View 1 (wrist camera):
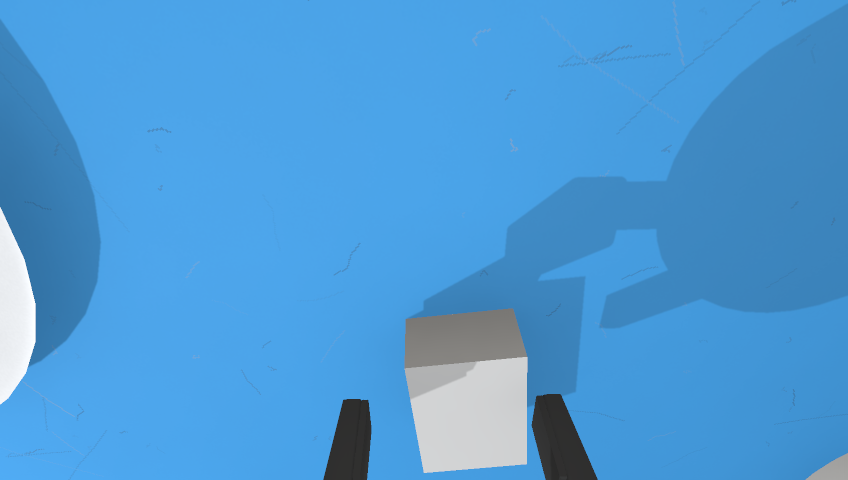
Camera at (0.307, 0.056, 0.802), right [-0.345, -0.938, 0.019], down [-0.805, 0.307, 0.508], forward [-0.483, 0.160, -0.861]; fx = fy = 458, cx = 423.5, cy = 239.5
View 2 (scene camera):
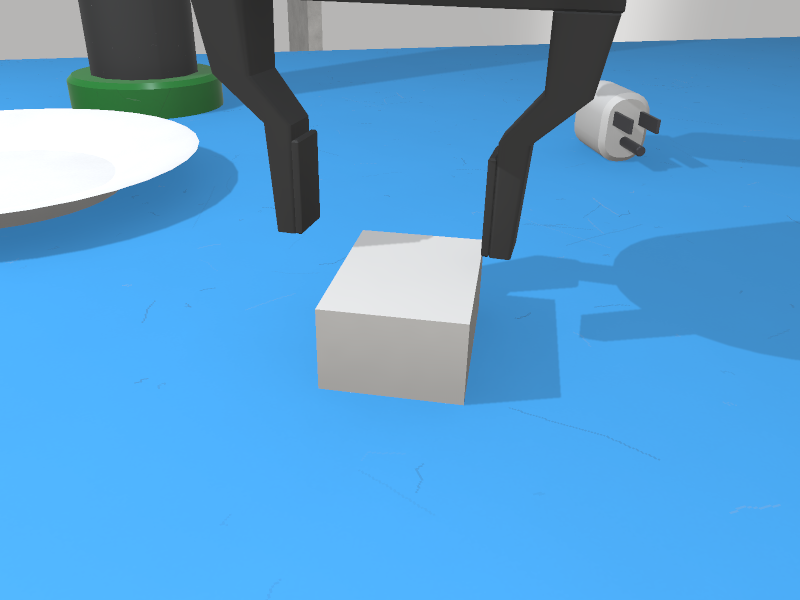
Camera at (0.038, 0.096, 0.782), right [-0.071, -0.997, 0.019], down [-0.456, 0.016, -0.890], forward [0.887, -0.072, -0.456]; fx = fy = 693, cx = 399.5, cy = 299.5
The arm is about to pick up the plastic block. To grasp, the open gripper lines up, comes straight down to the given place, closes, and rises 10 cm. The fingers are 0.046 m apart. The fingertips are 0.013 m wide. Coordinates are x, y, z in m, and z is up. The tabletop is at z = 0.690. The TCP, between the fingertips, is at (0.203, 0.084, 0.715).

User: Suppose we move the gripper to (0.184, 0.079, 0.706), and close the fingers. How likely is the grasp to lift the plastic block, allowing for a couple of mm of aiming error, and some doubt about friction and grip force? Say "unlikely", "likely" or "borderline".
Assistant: borderline

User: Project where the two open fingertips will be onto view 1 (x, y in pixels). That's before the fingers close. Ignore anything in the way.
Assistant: (412, 421) and (557, 417)

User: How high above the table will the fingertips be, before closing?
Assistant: 0.016 m

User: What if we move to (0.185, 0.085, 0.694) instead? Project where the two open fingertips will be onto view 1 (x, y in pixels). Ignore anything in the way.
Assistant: (394, 396) and (529, 393)
